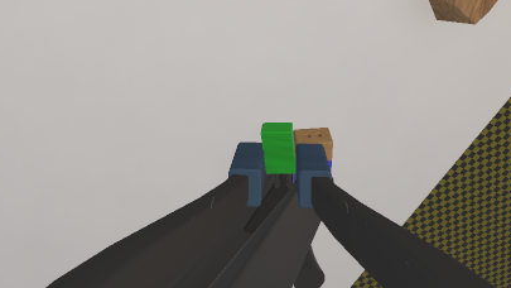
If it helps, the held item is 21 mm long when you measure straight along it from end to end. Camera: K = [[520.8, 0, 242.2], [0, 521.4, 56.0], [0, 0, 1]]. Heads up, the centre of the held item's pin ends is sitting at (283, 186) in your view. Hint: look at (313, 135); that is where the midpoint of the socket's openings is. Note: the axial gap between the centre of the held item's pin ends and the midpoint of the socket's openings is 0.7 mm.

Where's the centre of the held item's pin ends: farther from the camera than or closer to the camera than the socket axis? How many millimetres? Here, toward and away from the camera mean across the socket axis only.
closer, 24.2 mm
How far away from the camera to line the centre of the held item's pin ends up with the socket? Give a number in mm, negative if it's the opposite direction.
+24.2
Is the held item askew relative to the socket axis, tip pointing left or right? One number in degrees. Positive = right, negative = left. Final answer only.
+6
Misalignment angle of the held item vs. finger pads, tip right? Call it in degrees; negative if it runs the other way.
+6
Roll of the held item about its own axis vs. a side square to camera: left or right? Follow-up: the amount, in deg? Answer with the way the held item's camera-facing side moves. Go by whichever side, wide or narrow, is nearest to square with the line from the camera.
Unclear from this view: probably between 34 deg left and 3 deg left. I'd look again from closer, or from another side.
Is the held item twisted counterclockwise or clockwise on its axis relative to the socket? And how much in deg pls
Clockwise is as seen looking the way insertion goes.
Can't tell exactly from this view: probably between 25 deg clockwise and 6 deg counterclockwise. I'd look again from closer, or from another side.
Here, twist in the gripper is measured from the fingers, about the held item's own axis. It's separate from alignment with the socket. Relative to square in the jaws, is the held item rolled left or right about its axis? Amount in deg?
Hard to tell from this view: somewhere between 18 deg left and 13 deg right. A closer look or another angle would help.
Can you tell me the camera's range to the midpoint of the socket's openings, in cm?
17.0 cm
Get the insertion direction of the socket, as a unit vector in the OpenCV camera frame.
[0.03, 0.87, 0.50]
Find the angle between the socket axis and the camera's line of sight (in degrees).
52 deg
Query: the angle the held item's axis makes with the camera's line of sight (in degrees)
47 deg
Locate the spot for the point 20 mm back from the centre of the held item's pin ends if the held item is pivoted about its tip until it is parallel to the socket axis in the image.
(284, 129)
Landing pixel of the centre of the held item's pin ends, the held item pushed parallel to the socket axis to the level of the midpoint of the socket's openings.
(283, 188)
